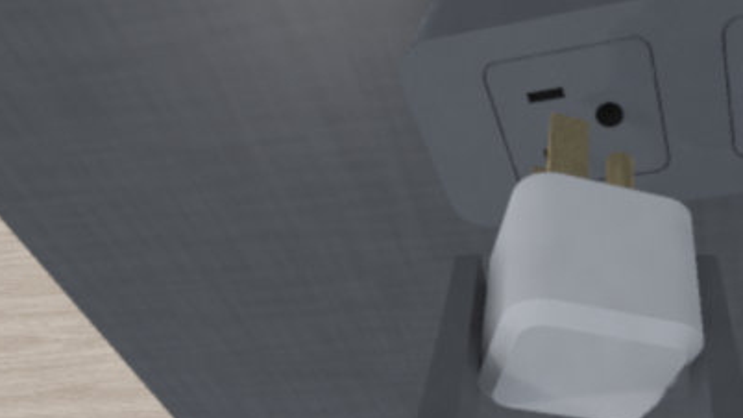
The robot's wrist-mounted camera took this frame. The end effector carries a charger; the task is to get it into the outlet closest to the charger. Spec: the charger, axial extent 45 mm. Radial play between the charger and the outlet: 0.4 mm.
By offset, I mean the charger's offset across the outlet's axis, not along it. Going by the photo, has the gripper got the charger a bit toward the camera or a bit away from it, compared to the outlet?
A bit toward the camera, 3.2 mm.
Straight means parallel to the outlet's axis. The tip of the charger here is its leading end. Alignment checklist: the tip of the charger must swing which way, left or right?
right
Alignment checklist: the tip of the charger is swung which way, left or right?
left
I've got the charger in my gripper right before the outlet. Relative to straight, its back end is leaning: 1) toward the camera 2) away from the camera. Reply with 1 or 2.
2
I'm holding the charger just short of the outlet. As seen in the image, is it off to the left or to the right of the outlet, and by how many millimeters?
To the right, 2.1 mm
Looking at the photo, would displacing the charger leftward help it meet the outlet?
Yes
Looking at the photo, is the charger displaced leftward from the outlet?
No
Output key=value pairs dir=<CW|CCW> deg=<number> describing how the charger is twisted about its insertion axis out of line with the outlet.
dir=CW deg=30
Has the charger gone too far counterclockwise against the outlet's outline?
No
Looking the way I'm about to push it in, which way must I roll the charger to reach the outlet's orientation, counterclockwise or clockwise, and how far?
Counterclockwise, 30°.
